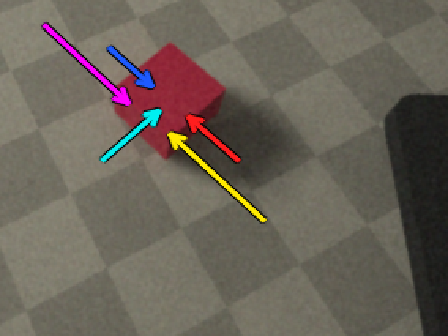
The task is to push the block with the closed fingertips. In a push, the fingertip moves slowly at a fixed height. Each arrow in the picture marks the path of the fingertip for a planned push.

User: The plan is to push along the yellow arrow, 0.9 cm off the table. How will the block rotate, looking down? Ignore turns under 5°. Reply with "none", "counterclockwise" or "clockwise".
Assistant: clockwise
